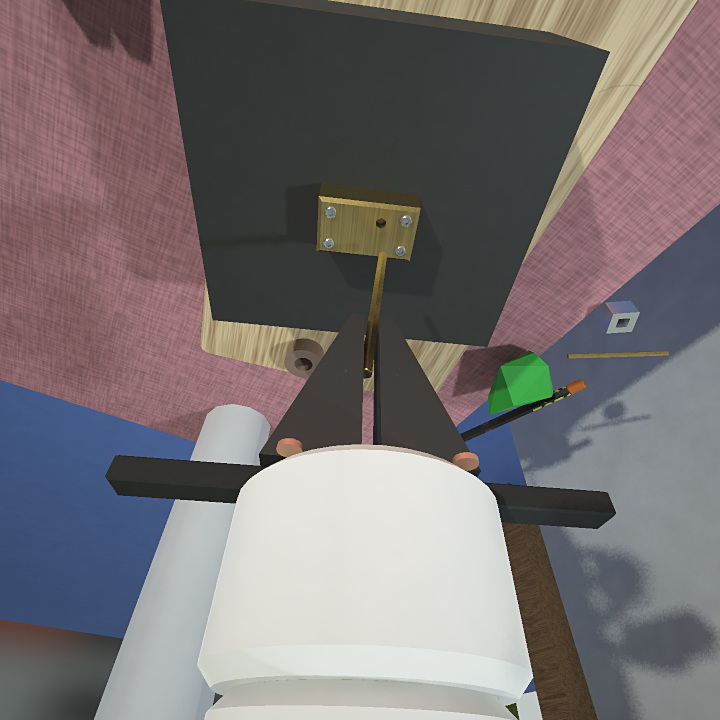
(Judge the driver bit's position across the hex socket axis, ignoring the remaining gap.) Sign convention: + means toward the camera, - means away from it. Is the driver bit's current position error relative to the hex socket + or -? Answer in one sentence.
The error is -.

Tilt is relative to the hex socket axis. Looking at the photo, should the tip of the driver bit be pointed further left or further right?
It should be pointed further left.

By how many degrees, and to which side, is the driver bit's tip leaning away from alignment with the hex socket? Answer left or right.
4 degrees, right

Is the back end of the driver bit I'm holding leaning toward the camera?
Yes.

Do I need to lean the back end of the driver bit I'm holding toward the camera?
No.
